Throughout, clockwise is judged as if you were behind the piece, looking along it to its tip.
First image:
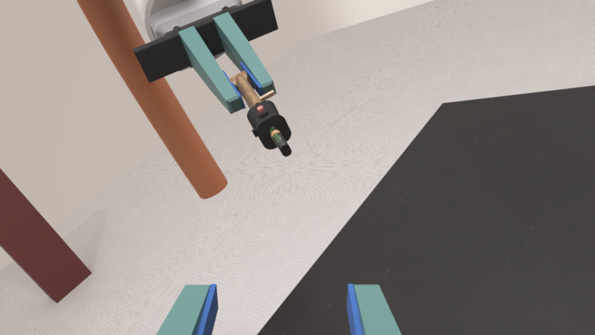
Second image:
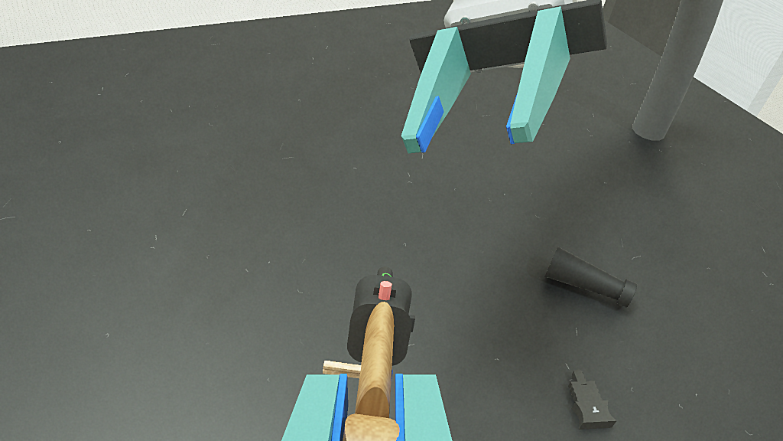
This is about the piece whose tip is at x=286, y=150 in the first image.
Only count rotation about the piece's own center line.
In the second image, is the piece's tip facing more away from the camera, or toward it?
Away

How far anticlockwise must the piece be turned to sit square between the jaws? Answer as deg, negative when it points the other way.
8
